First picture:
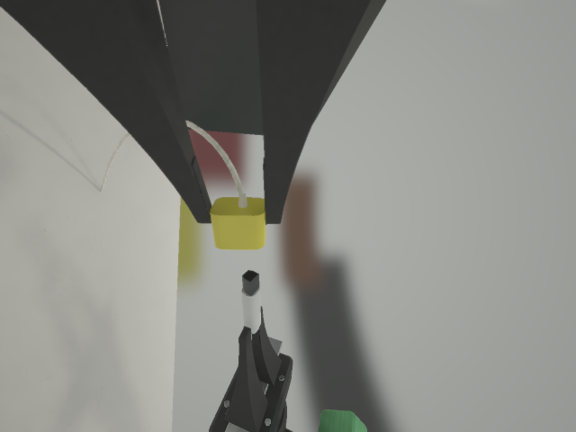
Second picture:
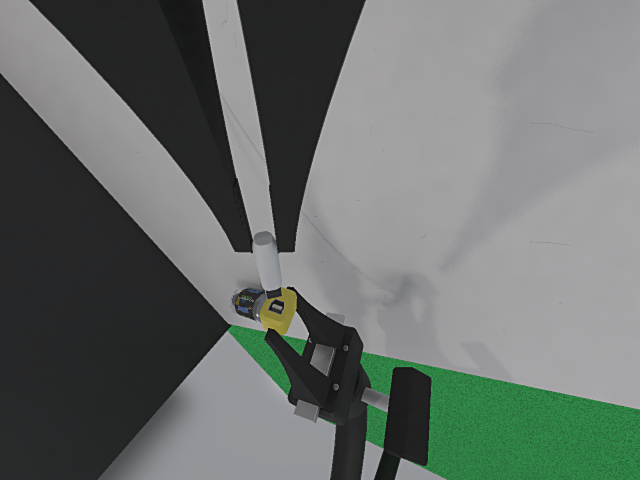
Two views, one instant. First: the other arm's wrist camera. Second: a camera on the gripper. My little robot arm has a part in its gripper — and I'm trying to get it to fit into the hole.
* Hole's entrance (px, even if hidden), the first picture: x=245, y=241
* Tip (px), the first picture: x=249, y=275
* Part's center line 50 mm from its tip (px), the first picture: x=252, y=327
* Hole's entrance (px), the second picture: x=277, y=306
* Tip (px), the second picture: x=273, y=292
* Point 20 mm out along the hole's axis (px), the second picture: x=275, y=293
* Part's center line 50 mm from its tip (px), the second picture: x=263, y=239
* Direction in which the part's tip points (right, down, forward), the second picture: [-0.03, 0.61, 0.79]
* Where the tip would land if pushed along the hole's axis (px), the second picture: x=275, y=308
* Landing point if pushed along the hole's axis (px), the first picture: x=248, y=241

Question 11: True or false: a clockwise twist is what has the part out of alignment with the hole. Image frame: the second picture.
False

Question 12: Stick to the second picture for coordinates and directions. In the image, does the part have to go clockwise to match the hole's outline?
Yes.

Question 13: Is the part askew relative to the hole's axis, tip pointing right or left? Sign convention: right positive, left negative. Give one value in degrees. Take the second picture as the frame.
2

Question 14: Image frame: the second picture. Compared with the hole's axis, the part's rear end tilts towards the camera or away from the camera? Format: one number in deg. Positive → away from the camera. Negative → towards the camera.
1
